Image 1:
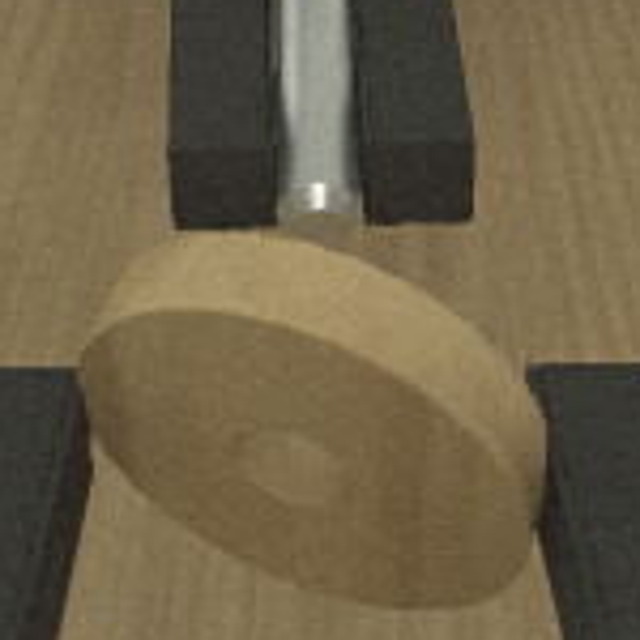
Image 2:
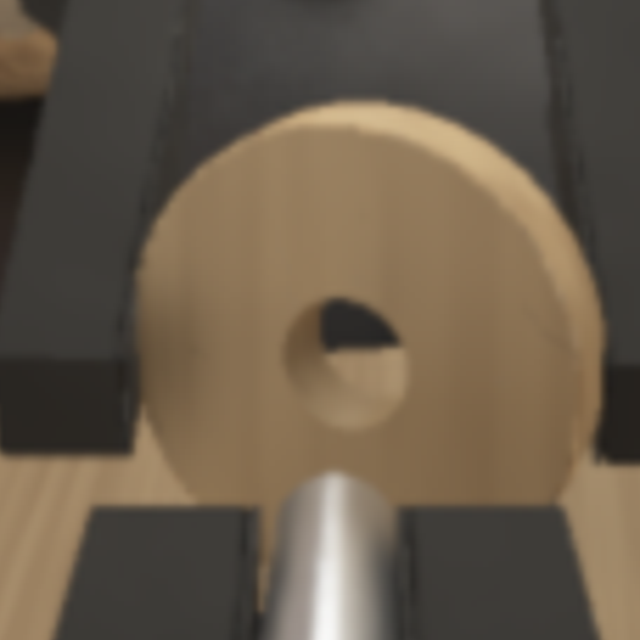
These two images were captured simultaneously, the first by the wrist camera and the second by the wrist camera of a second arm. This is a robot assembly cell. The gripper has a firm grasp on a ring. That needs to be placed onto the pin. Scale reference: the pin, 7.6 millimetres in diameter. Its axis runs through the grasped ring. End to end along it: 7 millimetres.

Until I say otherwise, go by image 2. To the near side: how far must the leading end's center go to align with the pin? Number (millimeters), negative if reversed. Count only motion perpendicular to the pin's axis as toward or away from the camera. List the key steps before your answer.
Image 2: leading end at (344, 363), pin at (336, 523)
Image 1: leading end at (322, 388), pin at (319, 226)
Let g be the gap along the axis, d the offset away from image 2's camera, and s the offset to the right in image 2
s ≈ 0.0 mm
In image 2 it looks 10.6 mm out along the axis: 0.43 g - 0.9 d = 10.6
In image 1 it looks 11.8 mm out along the axis: 0.78 g + 0.63 d + 0.03 s = 11.8
Solving: g = 17.8 mm, d = -3.3 mm
Answer: -3.3

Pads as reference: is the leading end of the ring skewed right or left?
Left
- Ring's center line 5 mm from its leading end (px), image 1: (300, 447)
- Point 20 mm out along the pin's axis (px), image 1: (324, 439)
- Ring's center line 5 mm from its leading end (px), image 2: (369, 340)
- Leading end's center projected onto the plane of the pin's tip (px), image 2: (338, 473)
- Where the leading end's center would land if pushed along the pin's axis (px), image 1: (317, 202)
